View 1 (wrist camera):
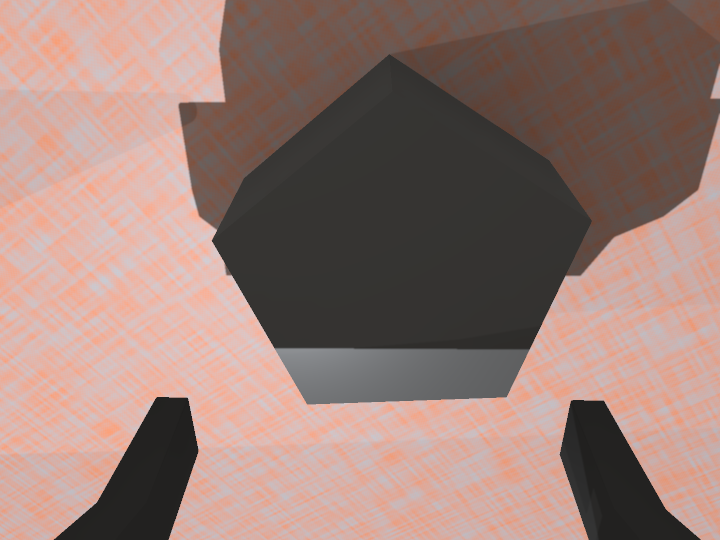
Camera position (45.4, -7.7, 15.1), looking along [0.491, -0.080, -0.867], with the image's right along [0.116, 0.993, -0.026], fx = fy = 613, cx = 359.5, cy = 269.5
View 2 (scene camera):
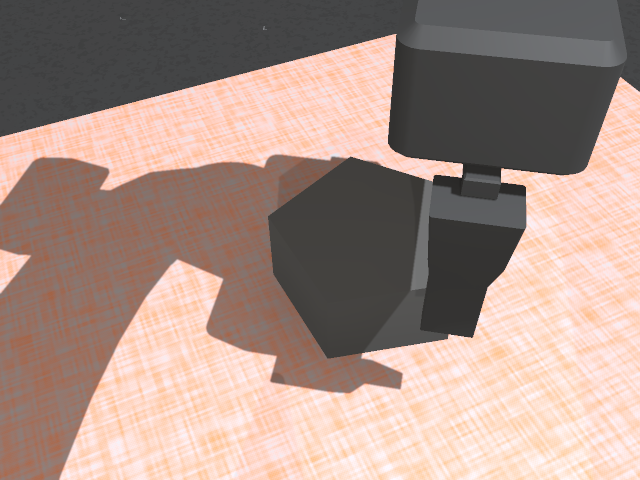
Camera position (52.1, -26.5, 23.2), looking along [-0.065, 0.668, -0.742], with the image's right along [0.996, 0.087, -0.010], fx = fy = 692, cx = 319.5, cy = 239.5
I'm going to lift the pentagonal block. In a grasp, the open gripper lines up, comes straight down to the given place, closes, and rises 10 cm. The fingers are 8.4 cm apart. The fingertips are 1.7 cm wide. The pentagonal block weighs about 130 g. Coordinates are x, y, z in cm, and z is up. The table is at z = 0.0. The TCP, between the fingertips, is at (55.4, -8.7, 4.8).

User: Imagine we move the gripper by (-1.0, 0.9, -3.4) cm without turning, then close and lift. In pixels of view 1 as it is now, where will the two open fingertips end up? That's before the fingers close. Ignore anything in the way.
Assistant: (250, 303) and (569, 304)

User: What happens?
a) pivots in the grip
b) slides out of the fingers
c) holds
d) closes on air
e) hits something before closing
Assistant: c

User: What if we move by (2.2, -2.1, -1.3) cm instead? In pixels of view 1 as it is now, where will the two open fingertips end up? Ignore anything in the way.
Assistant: (148, 458) and (465, 461)

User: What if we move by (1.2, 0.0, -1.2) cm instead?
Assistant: (218, 427) and (549, 430)
